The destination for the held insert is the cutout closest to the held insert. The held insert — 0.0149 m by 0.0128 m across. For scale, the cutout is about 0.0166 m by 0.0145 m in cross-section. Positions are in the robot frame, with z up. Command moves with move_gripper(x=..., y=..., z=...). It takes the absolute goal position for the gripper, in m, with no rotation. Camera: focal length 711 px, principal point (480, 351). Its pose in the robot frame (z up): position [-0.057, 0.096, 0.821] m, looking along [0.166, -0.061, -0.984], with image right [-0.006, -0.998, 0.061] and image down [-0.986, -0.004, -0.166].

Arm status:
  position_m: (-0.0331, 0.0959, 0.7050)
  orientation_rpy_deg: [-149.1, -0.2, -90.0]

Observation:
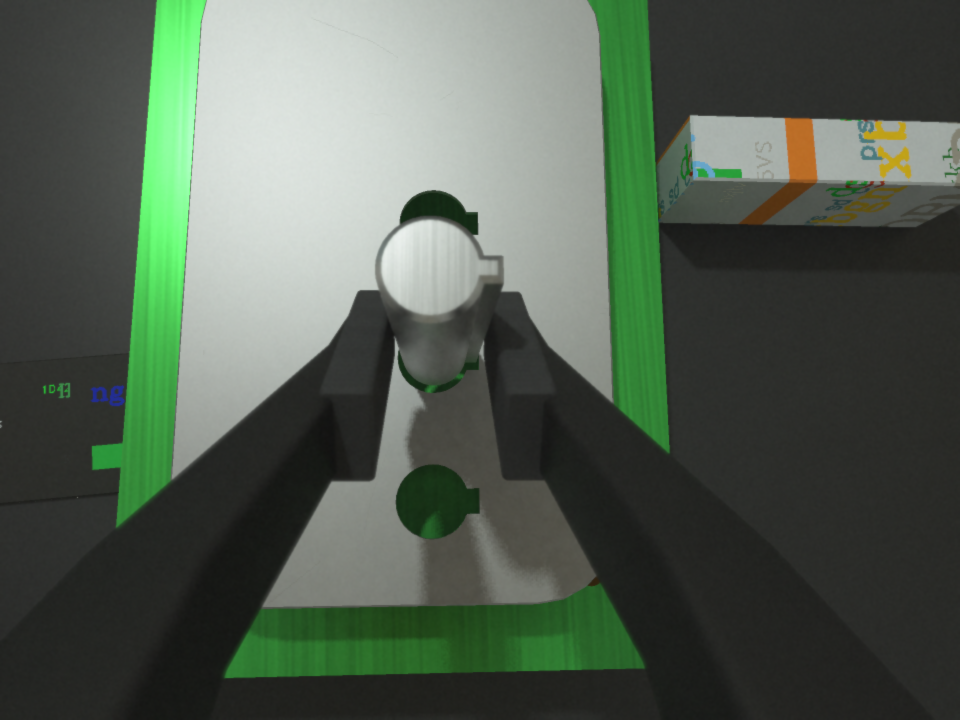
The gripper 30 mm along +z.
move_gripper(x=-0.0331, y=0.0959, z=0.7350)
